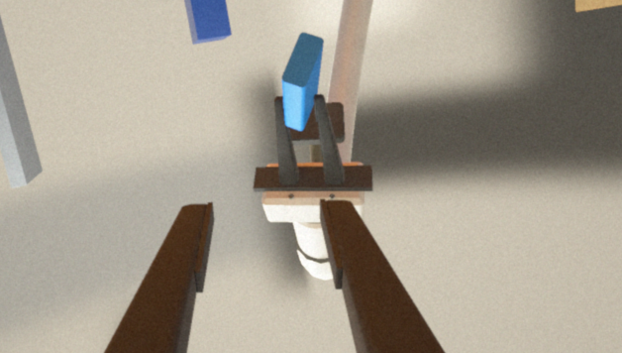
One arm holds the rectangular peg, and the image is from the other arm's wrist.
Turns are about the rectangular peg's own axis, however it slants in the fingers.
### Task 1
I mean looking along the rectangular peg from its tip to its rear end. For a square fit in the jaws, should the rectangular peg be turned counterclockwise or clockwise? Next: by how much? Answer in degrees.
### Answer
Counterclockwise, 20 degrees
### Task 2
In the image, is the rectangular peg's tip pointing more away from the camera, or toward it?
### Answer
Toward
